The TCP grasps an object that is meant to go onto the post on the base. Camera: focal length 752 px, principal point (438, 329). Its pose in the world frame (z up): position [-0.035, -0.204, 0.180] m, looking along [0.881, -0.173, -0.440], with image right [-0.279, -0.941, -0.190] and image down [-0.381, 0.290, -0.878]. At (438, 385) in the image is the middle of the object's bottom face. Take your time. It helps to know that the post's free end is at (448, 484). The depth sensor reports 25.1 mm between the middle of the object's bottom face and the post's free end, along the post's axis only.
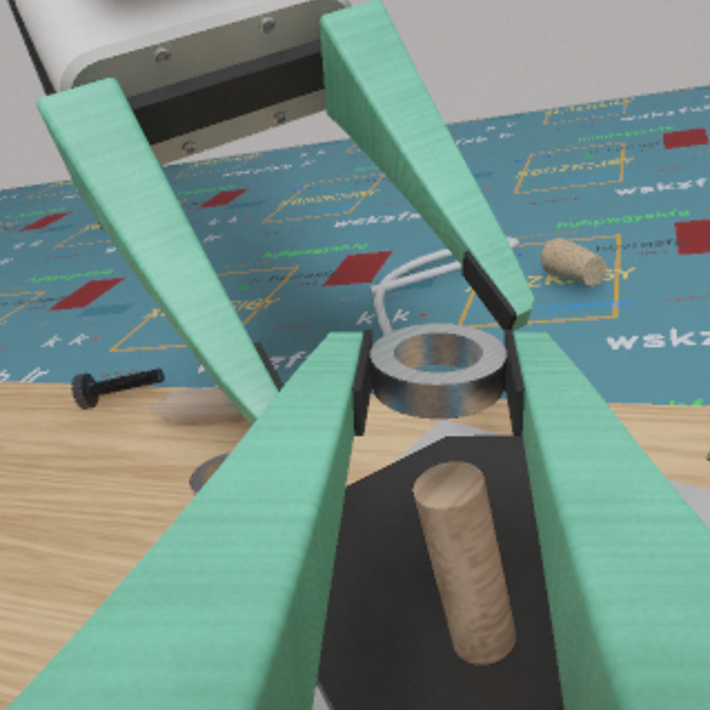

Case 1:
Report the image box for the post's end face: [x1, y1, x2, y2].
[413, 461, 483, 508]
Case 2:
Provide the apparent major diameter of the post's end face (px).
72 px
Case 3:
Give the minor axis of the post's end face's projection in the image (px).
45 px
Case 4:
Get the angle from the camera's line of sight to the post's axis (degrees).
52°
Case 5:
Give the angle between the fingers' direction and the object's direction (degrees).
90°
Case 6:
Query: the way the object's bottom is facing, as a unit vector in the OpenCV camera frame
[0.00, 0.91, 0.42]
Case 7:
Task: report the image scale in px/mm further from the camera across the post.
2.9
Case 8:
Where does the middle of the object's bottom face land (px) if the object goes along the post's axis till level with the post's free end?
(460, 482)
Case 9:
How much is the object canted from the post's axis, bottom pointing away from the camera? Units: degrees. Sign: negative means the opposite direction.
-1
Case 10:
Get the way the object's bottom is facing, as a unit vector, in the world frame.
[0.02, 0.19, -0.98]
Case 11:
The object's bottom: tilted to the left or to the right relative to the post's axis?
Left
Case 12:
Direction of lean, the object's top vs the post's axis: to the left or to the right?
Right
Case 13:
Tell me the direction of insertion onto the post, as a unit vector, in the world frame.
[0.00, 0.00, -1.00]
